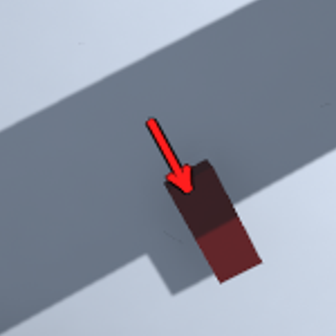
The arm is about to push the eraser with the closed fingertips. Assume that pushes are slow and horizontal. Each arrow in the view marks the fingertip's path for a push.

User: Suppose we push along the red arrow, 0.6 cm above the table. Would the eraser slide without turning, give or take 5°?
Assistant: Yes
